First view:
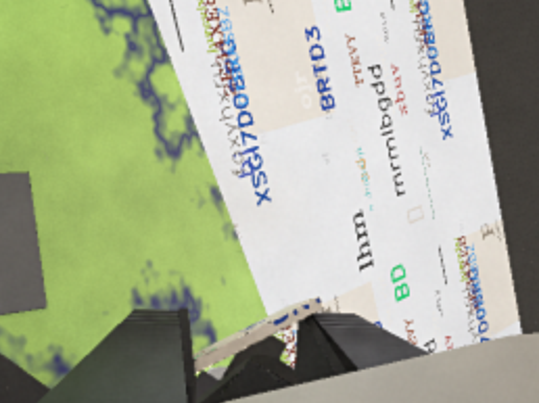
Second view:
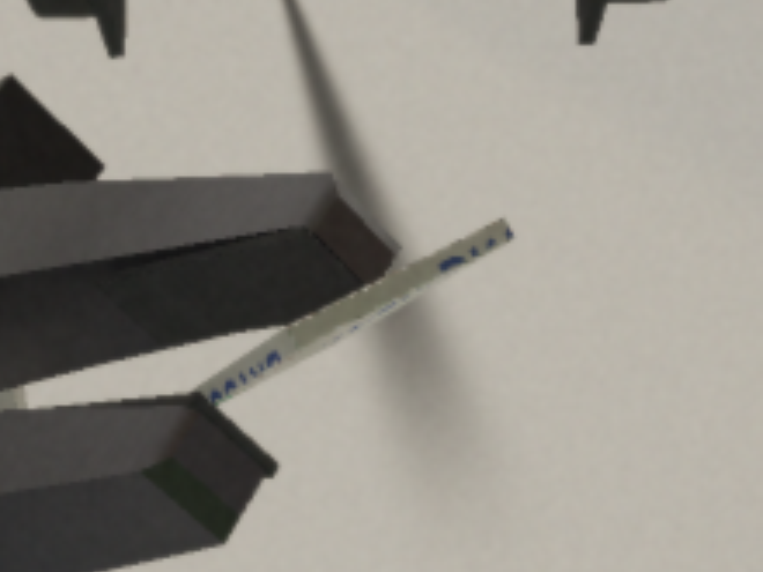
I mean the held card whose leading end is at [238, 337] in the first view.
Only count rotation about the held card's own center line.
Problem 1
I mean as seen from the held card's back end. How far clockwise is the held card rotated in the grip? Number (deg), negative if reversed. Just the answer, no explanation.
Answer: -28

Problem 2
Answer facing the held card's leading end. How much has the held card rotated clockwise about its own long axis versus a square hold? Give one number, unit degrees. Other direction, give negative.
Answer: +28

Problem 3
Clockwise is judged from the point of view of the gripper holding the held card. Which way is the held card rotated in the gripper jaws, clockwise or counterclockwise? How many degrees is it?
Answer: 28 degrees counterclockwise

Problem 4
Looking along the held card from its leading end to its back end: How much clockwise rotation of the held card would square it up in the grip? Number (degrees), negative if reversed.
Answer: -28
